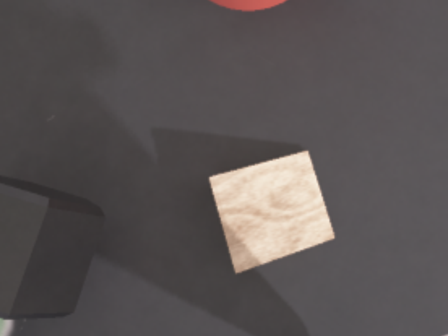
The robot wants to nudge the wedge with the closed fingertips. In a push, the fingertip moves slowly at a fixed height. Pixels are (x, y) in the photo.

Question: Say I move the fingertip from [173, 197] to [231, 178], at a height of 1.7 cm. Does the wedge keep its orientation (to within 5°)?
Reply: No
